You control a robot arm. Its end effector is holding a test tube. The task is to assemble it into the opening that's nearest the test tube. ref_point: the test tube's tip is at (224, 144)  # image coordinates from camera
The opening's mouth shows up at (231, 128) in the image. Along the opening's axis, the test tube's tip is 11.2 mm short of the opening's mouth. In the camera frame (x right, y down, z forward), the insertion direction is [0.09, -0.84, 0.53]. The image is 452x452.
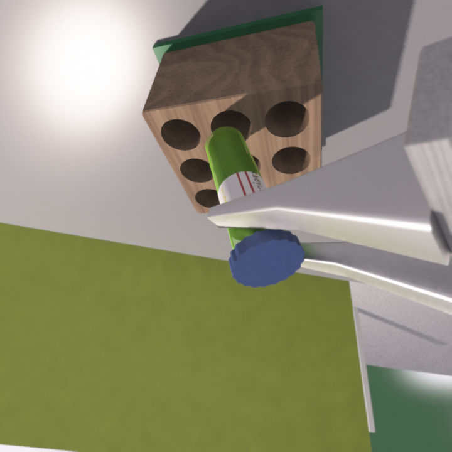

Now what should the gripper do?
Swing the test tube's tail end 15° to the left and 14° further from the camera, pivoting on its leading end. Shift the test tube 2.8 mm to the right and 3.0 mm nearer to the camera. Then guide it straight in.
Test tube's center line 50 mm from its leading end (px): (243, 197)
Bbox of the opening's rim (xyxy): [210, 110, 252, 144]
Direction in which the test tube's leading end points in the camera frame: [-0.19, -0.70, 0.69]
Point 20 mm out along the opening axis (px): (228, 151)
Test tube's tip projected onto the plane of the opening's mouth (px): (226, 131)
